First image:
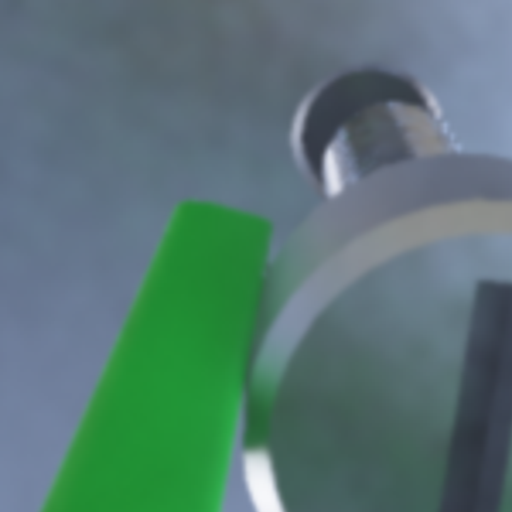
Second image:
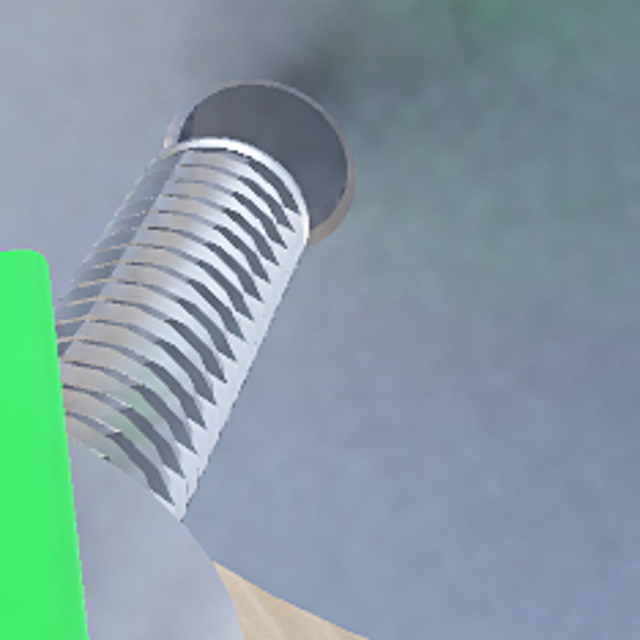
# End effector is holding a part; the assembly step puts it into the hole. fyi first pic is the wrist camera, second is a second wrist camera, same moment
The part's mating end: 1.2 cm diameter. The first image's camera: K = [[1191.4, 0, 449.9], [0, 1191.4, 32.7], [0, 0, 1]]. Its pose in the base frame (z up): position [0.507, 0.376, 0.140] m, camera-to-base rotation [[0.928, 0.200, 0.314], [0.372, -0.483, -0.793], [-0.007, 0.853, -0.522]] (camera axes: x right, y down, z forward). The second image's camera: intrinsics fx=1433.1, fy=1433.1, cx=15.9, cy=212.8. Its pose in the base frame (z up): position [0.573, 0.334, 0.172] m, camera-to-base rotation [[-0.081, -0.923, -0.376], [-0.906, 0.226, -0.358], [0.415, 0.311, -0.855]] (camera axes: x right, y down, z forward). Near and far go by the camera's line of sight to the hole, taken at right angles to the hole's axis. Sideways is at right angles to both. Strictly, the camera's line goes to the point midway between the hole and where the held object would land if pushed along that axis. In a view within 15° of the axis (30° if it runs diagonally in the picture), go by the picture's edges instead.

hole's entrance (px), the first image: (369, 137)
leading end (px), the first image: (391, 167)
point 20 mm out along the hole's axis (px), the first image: (395, 206)
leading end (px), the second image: (224, 212)
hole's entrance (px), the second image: (257, 168)
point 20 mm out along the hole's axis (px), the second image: (170, 319)
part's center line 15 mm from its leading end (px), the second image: (152, 340)
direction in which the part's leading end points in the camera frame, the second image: [0.39, -0.50, 0.77]
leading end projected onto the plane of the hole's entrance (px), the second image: (257, 154)
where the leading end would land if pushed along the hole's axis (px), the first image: (380, 141)
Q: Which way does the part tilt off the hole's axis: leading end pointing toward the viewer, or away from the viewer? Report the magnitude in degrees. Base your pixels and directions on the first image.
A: 1° away
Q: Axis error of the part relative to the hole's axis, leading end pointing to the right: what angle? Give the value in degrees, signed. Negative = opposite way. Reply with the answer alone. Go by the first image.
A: 1
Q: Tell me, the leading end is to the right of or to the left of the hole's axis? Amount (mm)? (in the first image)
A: 1 mm right
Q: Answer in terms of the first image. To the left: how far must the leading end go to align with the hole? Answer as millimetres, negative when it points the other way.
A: 1
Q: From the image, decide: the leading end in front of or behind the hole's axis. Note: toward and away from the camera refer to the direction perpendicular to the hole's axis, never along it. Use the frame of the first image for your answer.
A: behind
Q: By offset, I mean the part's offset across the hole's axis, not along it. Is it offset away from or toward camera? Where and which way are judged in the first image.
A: Away
